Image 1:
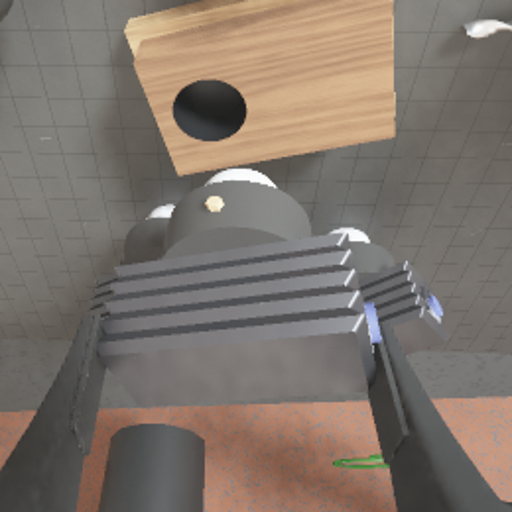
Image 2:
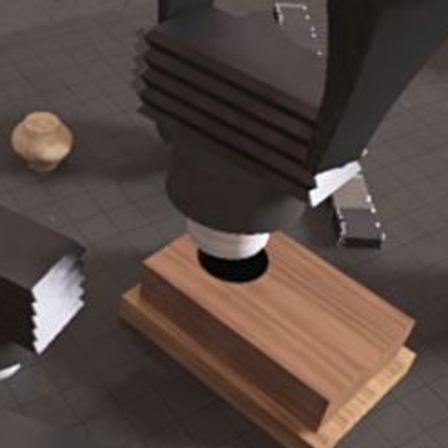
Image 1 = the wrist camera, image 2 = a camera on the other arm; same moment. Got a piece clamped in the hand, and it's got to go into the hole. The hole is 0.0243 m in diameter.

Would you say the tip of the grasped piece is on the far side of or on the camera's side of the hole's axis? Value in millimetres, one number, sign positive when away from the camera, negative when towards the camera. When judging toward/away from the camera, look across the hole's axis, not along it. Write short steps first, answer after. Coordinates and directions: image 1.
Image 1: tip at (240, 197), hole at (209, 112)
Image 2: tip at (226, 233), hole at (232, 257)
Let g be the gap along the axis, d the offset away from image 1's camera, and s the offset to the right in image 1
s ≈ 9.9 mm
In image 1 it looks 25.6 mm out along the axis: 0.55 g + 0.83 d - 0.05 s = 25.6
In image 2 it looks 6.5 mm out along the axis: 0.73 g - 0.48 d - 0.48 s = 6.5
Solving: g = 25.1 mm, d = 14.8 mm
So: 14.8
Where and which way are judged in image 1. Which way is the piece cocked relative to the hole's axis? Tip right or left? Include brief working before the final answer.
Tip at (240, 197)
50 mm back along its center line: (234, 347)
If it were straight, that would be at (244, 351)
The difference has a component of 10.6 px left
At about 4.48 px/mm, that's 10.6 / 4.48 = 2.4 mm
Its rear end leans asin(2.4 / 50) = 3° that way, so its tip points right
So: right
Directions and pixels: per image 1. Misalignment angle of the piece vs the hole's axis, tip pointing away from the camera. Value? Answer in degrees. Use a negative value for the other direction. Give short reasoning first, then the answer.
If it were straight, the piece would be seen about 44° from end-on
It's seen about 42° from end-on
Its rear end leans 44 - 42 = 2° towards the camera, so its tip points away from the camera
So: 2
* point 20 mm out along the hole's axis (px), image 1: (207, 149)
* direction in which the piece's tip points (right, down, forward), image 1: [0.09, -0.62, 0.78]
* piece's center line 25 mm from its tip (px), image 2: (241, 161)
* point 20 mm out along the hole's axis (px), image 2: (243, 211)
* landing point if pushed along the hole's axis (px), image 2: (213, 291)
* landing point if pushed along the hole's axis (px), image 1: (238, 147)
